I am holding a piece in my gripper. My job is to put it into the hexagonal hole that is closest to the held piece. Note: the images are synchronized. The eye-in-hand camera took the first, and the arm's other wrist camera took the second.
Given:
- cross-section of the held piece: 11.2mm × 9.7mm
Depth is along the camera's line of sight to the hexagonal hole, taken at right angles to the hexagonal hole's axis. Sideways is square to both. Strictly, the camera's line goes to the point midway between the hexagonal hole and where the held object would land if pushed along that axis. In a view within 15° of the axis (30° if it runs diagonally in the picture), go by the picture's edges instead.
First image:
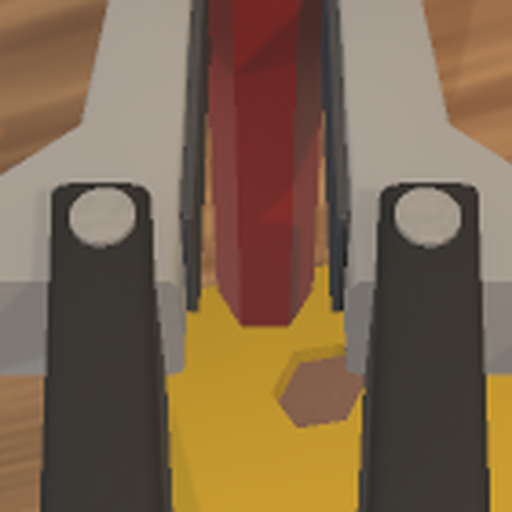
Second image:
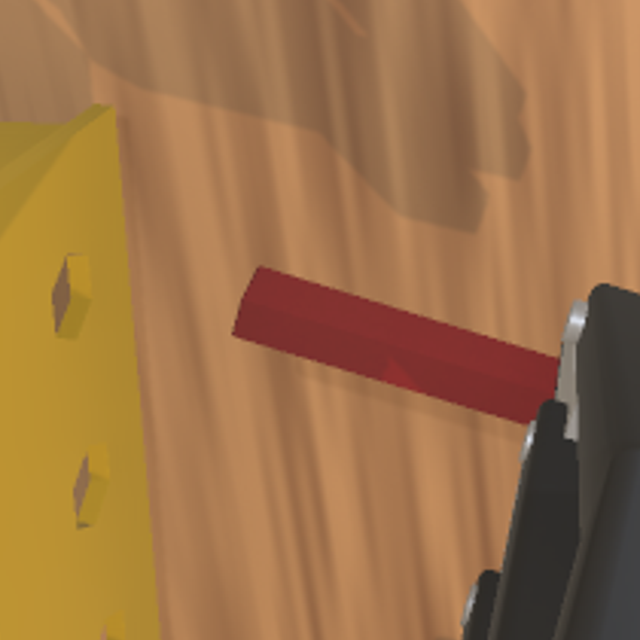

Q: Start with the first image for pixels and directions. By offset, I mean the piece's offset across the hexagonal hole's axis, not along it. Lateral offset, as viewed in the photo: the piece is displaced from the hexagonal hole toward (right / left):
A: Left
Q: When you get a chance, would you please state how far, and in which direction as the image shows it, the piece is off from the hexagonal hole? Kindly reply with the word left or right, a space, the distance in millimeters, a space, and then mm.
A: left 1.1 mm
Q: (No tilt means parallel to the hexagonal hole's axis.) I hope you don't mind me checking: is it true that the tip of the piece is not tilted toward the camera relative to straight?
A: Yes
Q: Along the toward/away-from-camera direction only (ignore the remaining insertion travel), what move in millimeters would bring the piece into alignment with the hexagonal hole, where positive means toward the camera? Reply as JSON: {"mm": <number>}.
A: {"mm": -0.9}
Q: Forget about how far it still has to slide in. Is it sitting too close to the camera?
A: Yes
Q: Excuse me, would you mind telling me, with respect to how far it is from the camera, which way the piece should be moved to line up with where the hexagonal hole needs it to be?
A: Farther from the camera
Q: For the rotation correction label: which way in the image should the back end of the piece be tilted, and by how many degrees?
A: Left, 14°
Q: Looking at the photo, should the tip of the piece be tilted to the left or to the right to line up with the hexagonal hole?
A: To the right.
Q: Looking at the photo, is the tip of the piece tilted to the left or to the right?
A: To the left.
